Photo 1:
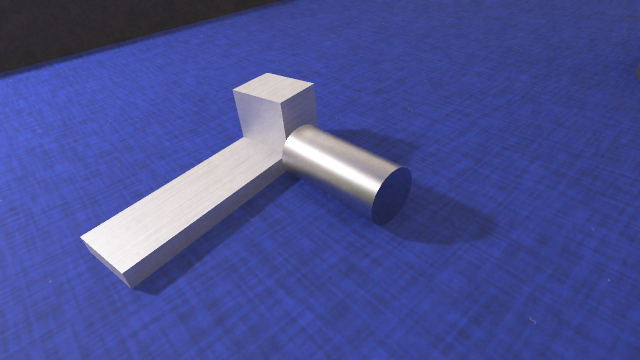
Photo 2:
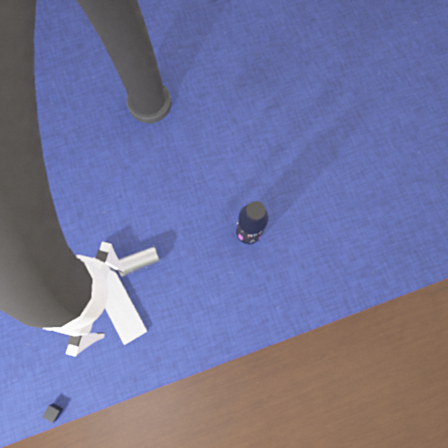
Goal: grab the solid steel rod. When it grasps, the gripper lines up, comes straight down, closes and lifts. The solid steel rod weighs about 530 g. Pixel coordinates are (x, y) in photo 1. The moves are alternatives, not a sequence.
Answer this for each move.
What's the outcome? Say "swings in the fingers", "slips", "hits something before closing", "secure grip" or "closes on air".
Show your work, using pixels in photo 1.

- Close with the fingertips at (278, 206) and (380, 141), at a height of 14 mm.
Way in: clear.
The fingers overlap it by 20 mm from their tips.
Width at the pads: 34 mm
Once gripped, the pads press on it head-on.
Weight: about 530 g
Center of mass: (343, 170), 8 mm horizontally from the middle of where it's gripped
The pads can hold that.
Answer: secure grip

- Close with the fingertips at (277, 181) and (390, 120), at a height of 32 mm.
Way in: clear.
The fingers overlap it by 3 mm from their tips.
They meet a corner or a slope.
That's too steep for friction to hold.
Answer: slips

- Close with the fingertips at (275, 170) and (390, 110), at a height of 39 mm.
Way in: clear.
Between the pads: nothing. They close 4 mm short of it.
Answer: closes on air

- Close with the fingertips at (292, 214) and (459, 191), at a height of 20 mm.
Way in: clear.
The fingers overlap it by 13 mm from their tips.
They meet a corner or a slope.
That's too steep for friction to hold.
Answer: slips

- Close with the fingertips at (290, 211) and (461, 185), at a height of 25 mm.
Way in: clear.
The fingers overlap it by 6 mm from their tips.
They meet a corner or a slope.
That's too steep for friction to hold.
Answer: slips
